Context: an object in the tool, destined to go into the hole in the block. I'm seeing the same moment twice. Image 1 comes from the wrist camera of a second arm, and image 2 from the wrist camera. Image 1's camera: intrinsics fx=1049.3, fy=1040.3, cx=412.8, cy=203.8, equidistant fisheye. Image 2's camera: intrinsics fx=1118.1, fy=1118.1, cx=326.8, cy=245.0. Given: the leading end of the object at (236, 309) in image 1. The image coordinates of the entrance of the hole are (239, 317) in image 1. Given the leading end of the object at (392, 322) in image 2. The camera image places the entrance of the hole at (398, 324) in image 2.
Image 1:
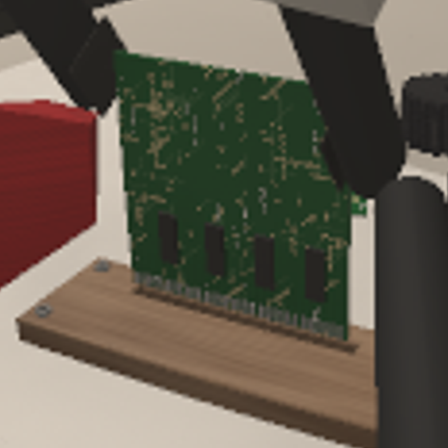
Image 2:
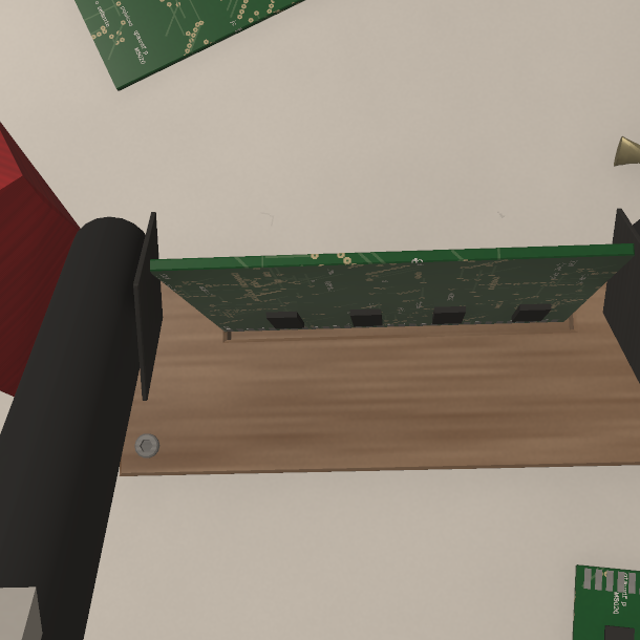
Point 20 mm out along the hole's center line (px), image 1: (236, 249)
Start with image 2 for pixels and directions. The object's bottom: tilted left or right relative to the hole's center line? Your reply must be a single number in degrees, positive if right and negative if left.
-0.1
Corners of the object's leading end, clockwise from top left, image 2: (230, 323), (557, 313), (557, 322), (230, 331)
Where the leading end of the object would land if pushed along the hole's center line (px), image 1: (236, 316)
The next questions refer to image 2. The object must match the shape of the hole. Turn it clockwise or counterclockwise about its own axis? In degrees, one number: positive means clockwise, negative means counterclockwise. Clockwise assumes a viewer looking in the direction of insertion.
0.0
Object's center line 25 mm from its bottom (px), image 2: (391, 302)
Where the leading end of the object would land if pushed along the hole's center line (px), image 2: (392, 324)
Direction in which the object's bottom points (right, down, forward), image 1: [-0.04, 0.90, 0.44]
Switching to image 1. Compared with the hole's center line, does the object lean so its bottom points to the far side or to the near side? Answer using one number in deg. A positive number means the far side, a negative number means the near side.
0.1
